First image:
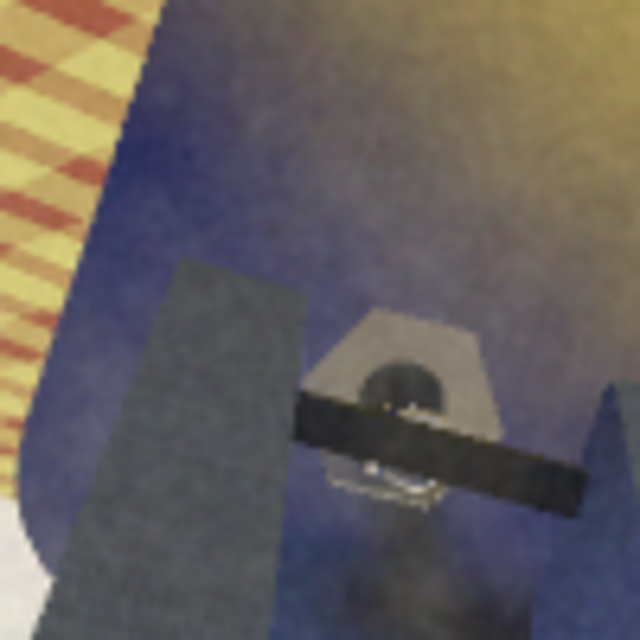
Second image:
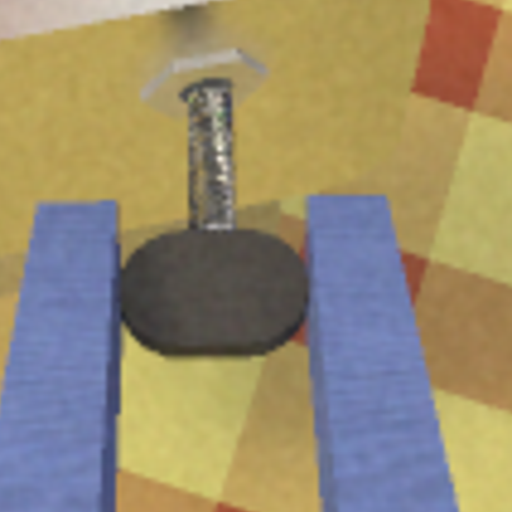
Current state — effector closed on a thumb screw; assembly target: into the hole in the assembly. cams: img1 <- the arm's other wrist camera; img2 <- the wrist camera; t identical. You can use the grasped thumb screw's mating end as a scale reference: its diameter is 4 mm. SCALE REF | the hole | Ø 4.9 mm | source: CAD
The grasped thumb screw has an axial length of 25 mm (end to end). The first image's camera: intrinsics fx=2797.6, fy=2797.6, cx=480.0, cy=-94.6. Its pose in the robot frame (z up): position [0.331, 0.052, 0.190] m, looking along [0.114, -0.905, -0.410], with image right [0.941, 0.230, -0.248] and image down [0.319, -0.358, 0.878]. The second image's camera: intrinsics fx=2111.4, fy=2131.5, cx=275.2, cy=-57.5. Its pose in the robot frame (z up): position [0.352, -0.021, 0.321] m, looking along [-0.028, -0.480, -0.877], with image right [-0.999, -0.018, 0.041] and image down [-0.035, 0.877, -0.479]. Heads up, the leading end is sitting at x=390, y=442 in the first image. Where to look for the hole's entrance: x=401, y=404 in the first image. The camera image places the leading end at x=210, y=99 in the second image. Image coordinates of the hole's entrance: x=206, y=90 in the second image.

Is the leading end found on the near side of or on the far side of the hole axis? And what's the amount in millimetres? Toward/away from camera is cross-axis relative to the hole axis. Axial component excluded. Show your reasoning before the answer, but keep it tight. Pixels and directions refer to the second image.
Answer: The second image: leading end at x=210, y=99, hole at x=206, y=90
The first image: leading end at x=390, y=442, hole at x=401, y=404
Let g be the gap along the axis, d the offset away from the second image's camera, and s the offset to the right in the second image
s ≈ 0.1 mm
In the second image it looks 0.8 mm out along the axis: 0.91 g + 0.41 d = 0.8
In the first image it looks -1.9 mm out along the axis: 0.26 g + 0.93 d + 0.25 s = -1.9
Solving: g = 2.1 mm, d = -2.6 mm
So: near side, 2.6 mm

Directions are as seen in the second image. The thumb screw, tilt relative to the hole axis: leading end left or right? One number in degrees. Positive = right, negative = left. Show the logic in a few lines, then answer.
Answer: Leading end at x=210, y=99
20 mm back along its center line: x=214, y=300
If it were straight, that would be at x=261, y=319
The difference has a component of 41.2 px left
At about 12.36 px/mm, that's 41.2 / 12.36 = 3.3 mm
Its tail end leans asin(3.3 / 20) = 9° that way, so its leading end points right
So: 9

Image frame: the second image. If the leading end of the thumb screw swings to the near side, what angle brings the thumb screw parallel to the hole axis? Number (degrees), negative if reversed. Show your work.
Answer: If it were straight, the thumb screw would be seen about 66° from end-on
It's seen about 52° from end-on
Its tail end leans 66 - 52 = 14° to the near side, so its leading end points to the far side
So: 14
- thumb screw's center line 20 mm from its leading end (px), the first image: x=430, y=452
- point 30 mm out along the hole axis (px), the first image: x=381, y=230
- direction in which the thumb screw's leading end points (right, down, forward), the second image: [-0.04, -0.75, 0.66]
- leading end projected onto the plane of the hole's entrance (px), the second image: x=205, y=77
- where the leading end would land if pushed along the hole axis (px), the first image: x=391, y=451

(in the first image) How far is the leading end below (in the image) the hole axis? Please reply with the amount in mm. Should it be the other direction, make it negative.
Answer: 2.6

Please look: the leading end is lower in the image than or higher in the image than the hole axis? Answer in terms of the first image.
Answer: lower
